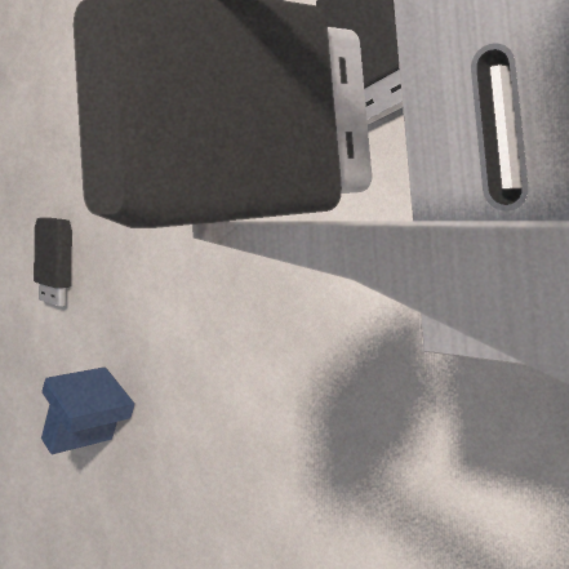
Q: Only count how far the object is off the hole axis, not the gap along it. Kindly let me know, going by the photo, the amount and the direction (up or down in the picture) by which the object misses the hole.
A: Up, 0.9 mm
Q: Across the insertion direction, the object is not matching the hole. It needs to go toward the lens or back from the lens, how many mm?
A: Toward the lens, 11.0 mm.
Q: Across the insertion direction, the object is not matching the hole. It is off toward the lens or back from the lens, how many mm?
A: Back from the lens, 11.0 mm.
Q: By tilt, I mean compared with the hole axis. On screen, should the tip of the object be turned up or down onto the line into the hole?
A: down
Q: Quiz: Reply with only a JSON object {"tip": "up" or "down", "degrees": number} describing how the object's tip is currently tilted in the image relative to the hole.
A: {"tip": "up", "degrees": 2}
